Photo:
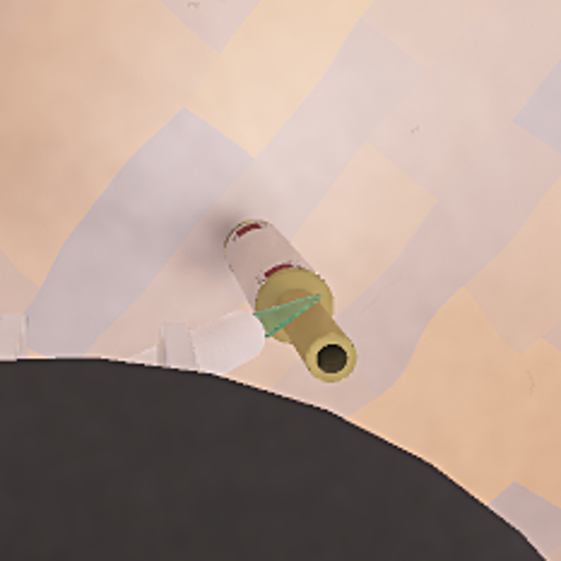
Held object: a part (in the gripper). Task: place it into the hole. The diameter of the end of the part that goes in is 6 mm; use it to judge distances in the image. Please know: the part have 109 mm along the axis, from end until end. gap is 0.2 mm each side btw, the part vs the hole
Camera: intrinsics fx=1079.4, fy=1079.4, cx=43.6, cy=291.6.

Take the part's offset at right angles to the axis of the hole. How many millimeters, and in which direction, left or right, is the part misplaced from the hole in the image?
3.4 mm, left
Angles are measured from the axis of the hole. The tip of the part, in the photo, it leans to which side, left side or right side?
right
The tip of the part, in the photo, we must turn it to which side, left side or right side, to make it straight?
left
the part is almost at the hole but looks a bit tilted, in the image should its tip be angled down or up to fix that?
its tip should be angled up.
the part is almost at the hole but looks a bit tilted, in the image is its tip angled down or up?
its tip is angled down.
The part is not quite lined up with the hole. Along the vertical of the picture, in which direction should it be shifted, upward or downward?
Downward
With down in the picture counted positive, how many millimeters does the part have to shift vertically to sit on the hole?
13.4 mm
